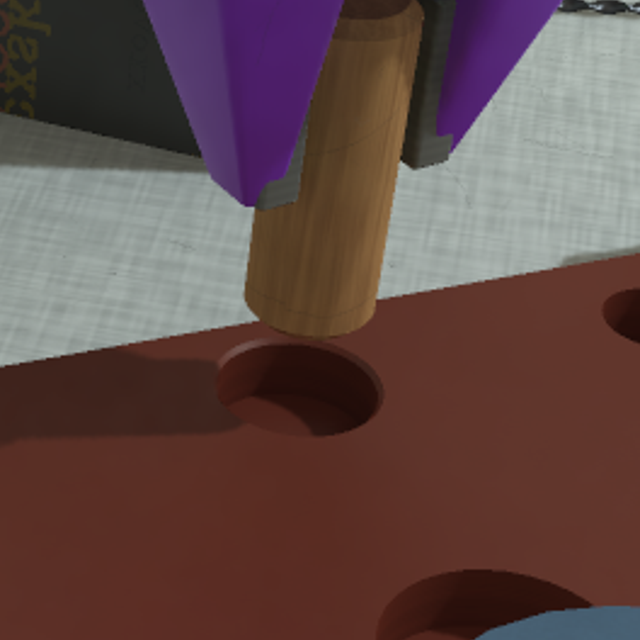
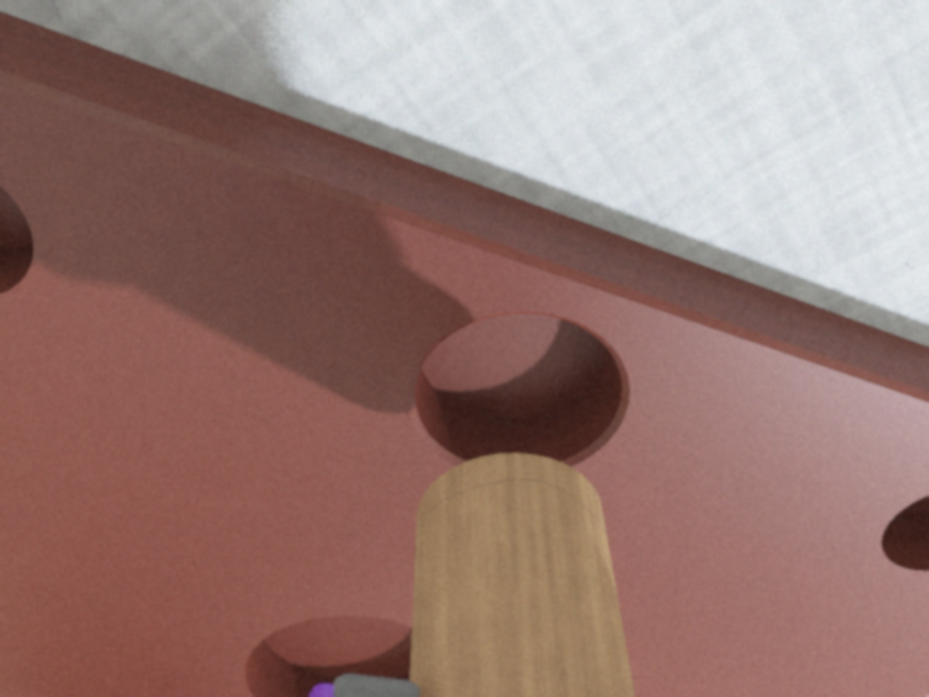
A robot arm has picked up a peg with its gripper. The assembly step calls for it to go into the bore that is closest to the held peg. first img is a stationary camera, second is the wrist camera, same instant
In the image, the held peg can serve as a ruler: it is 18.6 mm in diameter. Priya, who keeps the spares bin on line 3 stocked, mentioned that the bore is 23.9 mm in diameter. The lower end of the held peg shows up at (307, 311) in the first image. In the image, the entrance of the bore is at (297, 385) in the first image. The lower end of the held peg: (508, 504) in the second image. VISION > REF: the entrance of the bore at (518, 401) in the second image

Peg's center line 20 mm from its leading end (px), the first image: (325, 188)
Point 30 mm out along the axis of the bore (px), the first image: (323, 208)
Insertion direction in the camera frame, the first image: [-0.04, 0.77, 0.64]
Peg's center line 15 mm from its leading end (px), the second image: (516, 632)
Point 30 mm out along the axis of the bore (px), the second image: (539, 630)
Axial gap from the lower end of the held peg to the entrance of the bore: 14.3 mm
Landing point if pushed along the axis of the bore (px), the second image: (502, 409)
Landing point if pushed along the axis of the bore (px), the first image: (295, 393)
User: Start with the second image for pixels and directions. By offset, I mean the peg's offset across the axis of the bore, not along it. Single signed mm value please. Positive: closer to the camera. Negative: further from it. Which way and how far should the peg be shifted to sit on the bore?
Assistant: 1.1
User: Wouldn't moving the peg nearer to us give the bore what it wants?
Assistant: Yes
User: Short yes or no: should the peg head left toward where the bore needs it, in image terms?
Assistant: No
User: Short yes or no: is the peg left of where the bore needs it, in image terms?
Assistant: Yes
